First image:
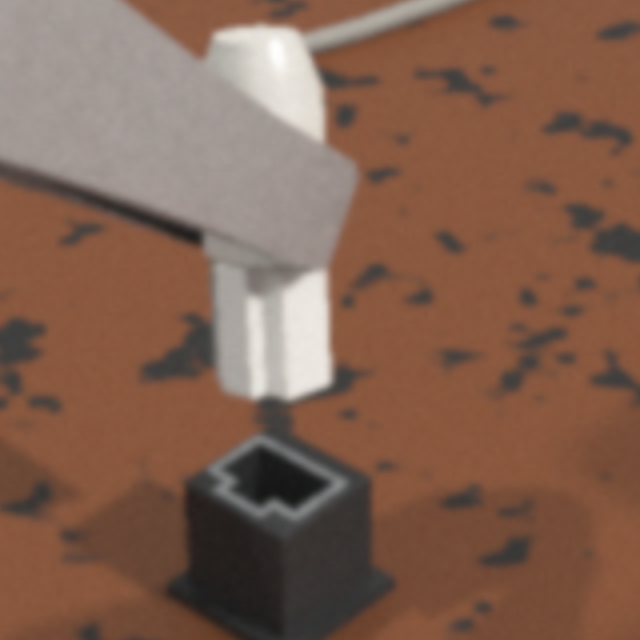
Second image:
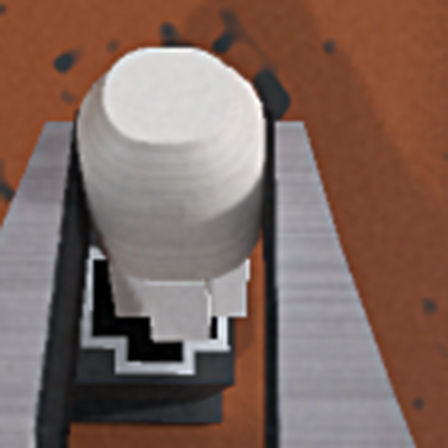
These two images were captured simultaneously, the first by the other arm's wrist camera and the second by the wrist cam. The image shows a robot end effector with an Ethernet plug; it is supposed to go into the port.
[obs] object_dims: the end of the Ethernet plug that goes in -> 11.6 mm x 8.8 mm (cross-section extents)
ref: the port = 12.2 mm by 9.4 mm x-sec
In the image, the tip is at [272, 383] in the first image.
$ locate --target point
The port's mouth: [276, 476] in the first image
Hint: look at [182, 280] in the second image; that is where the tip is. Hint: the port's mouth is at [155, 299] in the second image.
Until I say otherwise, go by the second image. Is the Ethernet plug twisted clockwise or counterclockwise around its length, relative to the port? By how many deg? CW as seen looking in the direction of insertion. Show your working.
Across its tip, its midline runs from [118, 280] to [247, 280]
Matched to the port, that would run from [117, 282] to [247, 278]
So it's rolled about 2° clockwise
Final answer: 2 degrees clockwise
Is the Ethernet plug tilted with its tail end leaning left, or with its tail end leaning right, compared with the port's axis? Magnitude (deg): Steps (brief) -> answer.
Tip at [182, 280]
30 mm back along its center line: [171, 145]
If it were straight, that would be at [257, 221]
The difference has a component of 82.8 px left
At about 12.6 px/mm, that's 82.8 / 12.6 = 6.6 mm
Its tail end leans asin(6.6 / 30) = 13° that way, so its tip points right
Final answer: 13 degrees left
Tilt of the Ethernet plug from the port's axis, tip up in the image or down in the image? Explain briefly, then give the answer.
Tip at [182, 280]
30 mm back along its center line: [171, 145]
If it were straight, that would be at [257, 221]
The difference has a component of 75.6 px up in the image
At about 12.97 px/mm, that's 75.6 / 12.97 = 5.8 mm
Its tail end leans asin(5.8 / 30) = 11° that way, so its tip points down in the image
Final answer: down
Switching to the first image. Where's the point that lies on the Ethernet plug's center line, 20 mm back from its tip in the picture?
[264, 211]
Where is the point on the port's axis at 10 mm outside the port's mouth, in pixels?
[275, 407]
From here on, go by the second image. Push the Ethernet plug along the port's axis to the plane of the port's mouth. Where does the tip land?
[155, 302]
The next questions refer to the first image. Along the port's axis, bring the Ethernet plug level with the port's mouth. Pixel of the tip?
[275, 477]
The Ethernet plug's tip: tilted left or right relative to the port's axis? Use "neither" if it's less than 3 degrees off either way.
neither
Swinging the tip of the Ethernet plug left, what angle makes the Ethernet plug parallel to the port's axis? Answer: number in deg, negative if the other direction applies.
1
